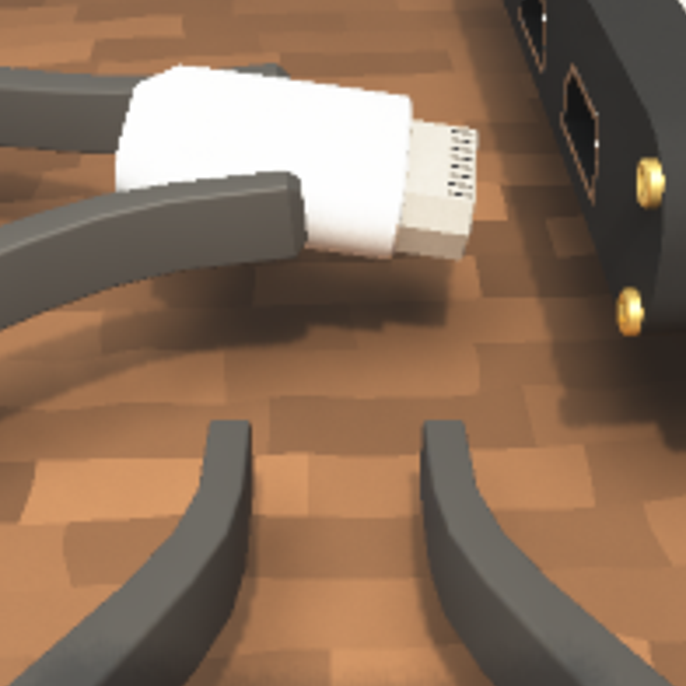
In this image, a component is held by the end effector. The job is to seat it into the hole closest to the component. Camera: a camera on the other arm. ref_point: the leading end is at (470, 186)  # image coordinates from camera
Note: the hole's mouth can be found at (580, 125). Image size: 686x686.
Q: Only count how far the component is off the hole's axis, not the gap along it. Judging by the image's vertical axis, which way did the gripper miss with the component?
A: Down
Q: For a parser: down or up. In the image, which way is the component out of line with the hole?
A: down
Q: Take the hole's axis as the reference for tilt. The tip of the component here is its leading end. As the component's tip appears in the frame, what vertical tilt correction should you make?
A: Tip tilted up
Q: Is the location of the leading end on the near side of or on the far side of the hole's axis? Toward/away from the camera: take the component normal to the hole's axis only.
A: far side
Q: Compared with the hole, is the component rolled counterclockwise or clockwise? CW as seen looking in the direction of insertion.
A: clockwise
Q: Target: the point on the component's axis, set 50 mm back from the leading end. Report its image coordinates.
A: (139, 140)
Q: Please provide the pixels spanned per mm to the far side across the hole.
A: 1.5
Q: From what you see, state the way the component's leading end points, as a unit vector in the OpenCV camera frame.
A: [0.99, 0.14, 0.03]
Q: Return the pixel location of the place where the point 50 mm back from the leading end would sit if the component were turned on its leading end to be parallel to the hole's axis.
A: (136, 197)
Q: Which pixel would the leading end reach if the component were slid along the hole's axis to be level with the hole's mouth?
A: (568, 185)
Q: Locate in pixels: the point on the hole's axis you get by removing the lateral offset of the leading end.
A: (477, 126)
